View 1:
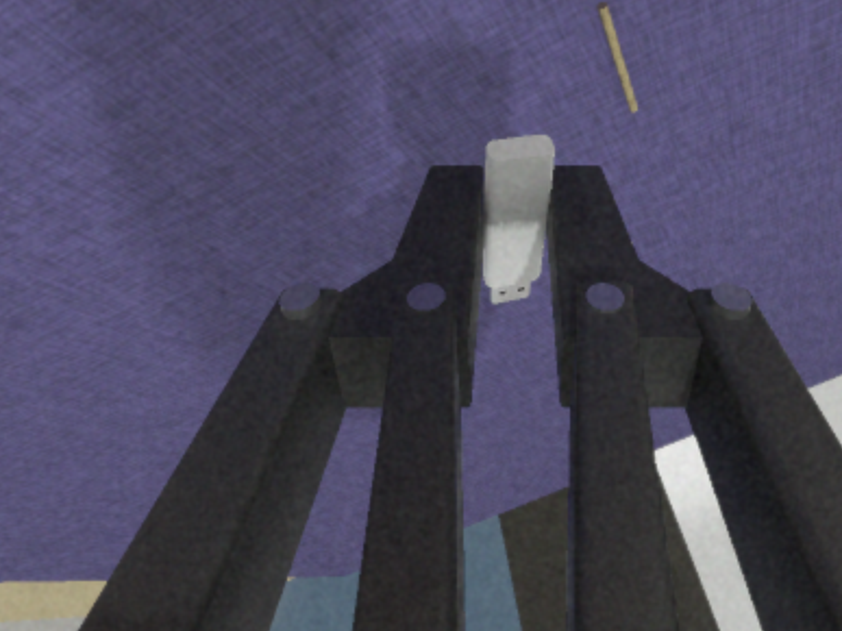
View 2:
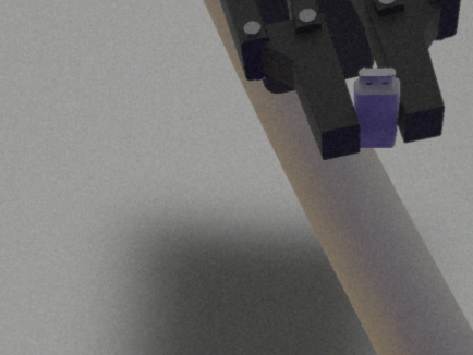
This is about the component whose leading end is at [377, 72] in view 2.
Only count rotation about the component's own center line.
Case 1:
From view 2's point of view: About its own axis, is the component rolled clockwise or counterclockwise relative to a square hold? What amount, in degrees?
clockwise, 15°

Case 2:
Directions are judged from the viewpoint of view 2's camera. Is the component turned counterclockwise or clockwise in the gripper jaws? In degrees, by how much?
clockwise, 15°

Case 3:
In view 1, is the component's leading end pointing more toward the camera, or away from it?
away

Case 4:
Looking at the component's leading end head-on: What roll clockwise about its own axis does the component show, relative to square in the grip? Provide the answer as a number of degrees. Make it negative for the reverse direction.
+15
